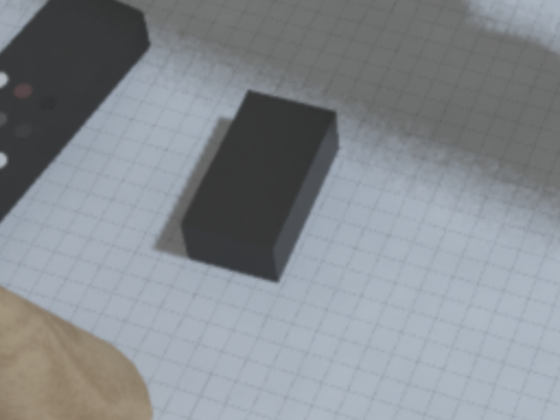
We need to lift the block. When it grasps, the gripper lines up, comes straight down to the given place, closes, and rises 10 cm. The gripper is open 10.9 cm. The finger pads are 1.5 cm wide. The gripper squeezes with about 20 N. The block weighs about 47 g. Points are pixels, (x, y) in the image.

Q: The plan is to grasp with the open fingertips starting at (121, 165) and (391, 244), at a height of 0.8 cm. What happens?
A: It's held firmly, and lifts cleanly.
